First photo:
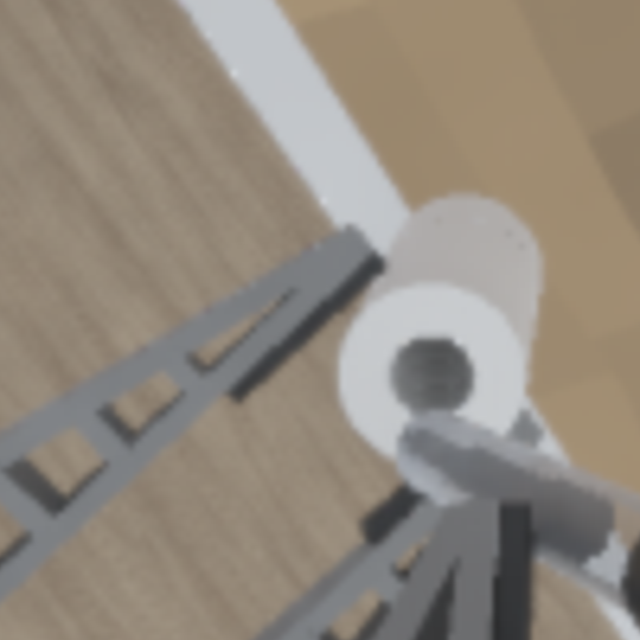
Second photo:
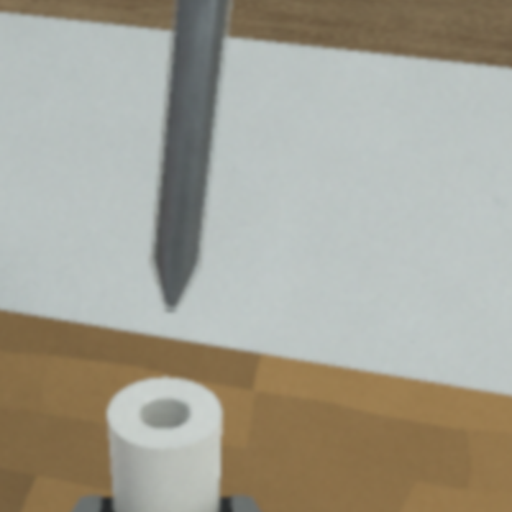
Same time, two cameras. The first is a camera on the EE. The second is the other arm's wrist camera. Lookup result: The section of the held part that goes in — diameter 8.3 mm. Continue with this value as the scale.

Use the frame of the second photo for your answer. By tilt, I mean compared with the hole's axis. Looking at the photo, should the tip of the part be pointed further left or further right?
It should be pointed further right.
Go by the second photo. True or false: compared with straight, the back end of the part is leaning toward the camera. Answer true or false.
false
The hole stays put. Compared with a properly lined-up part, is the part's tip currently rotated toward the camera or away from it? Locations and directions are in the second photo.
The tip is rotated 18.3° toward the camera.
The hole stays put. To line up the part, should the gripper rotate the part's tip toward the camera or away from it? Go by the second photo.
Rotate the tip 18.3° away from the camera.
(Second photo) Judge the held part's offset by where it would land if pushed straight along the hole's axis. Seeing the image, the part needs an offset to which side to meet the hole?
The left
